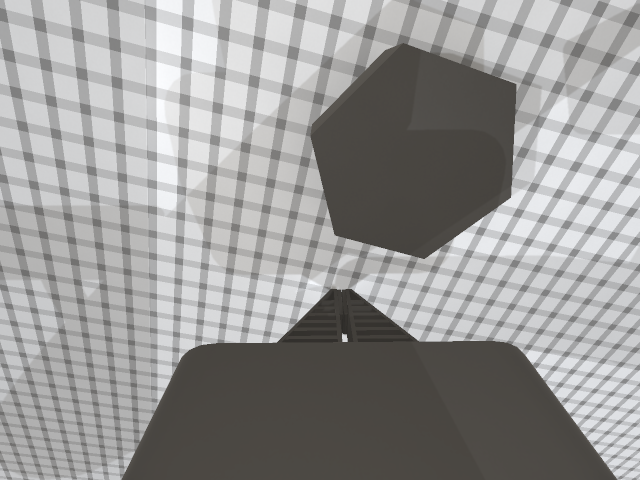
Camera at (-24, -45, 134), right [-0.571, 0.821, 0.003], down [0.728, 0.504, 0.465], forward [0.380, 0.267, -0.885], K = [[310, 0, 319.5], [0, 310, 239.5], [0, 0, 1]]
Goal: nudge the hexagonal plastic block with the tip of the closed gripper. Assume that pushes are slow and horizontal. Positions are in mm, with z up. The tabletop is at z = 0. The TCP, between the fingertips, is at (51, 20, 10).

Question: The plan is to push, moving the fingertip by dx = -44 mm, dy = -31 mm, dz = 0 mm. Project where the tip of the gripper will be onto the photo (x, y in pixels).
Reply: (344, 196)

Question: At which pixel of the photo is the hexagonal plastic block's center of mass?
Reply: (405, 158)

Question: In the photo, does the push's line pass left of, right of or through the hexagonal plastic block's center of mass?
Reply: Left of it

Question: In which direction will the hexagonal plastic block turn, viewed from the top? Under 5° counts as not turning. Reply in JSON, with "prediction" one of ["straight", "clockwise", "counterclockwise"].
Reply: {"prediction": "clockwise"}

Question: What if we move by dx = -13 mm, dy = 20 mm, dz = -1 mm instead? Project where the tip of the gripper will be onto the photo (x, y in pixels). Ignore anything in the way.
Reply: (387, 298)

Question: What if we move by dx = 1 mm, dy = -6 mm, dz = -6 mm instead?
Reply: (329, 287)

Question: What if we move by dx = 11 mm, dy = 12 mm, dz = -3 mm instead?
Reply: (345, 319)

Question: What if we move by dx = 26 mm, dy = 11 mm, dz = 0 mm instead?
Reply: (327, 340)

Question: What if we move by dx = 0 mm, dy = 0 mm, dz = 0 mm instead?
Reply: (341, 298)

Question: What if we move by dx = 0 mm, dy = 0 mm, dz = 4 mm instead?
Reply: (341, 304)

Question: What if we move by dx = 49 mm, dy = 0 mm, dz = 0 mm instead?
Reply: (288, 356)
